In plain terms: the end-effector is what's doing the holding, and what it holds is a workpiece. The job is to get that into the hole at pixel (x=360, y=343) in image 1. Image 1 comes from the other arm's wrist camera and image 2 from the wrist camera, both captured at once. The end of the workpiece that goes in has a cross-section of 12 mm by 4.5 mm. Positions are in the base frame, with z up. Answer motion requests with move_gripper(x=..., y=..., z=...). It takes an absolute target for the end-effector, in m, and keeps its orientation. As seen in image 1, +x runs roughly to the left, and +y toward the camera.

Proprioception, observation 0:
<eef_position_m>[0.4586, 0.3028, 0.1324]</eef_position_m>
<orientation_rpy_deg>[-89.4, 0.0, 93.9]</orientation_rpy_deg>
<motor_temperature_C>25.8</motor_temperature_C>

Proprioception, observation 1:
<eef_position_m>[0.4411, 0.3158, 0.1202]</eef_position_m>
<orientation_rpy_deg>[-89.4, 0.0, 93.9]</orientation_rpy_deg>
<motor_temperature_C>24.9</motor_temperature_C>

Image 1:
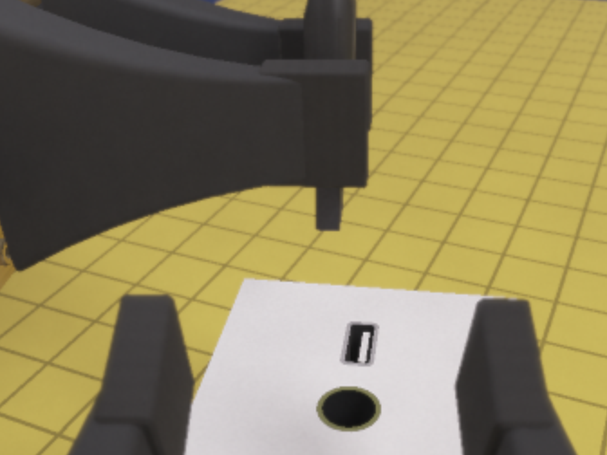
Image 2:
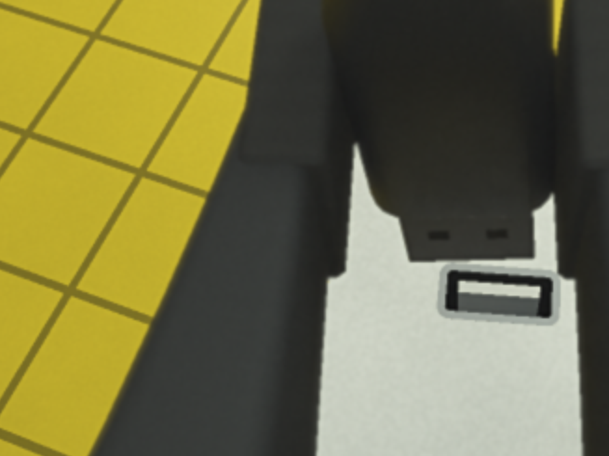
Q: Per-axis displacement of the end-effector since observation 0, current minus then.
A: [-0.0175, 0.0130, -0.0122]
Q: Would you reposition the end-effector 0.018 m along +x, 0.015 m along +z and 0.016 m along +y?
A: move_gripper(x=0.4591, y=0.3318, z=0.1352)
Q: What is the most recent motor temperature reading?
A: 24.9 C
